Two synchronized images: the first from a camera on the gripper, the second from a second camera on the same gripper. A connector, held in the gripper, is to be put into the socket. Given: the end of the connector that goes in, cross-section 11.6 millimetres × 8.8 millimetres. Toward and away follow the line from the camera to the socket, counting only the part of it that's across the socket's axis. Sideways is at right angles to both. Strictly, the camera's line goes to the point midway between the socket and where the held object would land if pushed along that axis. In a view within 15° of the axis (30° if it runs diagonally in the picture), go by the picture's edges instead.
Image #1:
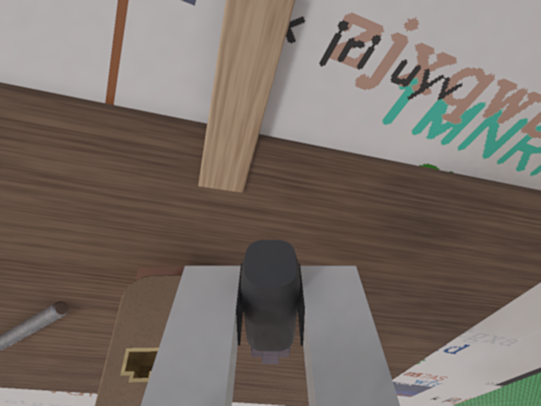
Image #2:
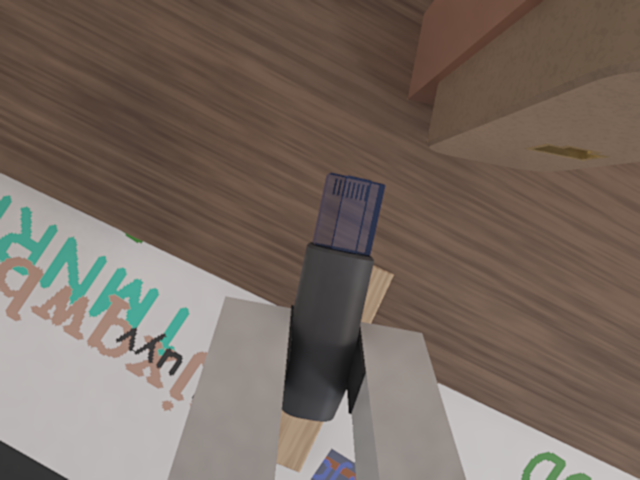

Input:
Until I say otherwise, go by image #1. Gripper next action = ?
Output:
Move the connector 39.1 mm left and 20.6 mm to the far side. Then slide it straight in.
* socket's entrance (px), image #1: (143, 361)
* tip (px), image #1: (270, 346)
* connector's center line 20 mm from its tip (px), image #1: (270, 319)
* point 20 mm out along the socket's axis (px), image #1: (127, 338)
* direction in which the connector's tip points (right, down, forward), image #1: [0.00, 0.65, 0.76]
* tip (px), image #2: (355, 178)
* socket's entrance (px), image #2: (565, 152)
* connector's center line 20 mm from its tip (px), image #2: (335, 272)
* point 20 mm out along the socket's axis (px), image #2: (546, 243)
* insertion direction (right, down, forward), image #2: [0.18, -0.98, -0.06]
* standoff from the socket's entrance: 14.2 mm
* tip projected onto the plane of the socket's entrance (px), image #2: (368, 110)
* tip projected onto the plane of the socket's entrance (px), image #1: (271, 362)
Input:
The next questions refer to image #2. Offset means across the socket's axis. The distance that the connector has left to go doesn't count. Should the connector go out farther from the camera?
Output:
Yes
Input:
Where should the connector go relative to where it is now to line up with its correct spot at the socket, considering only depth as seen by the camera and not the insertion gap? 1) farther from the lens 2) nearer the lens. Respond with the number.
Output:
1
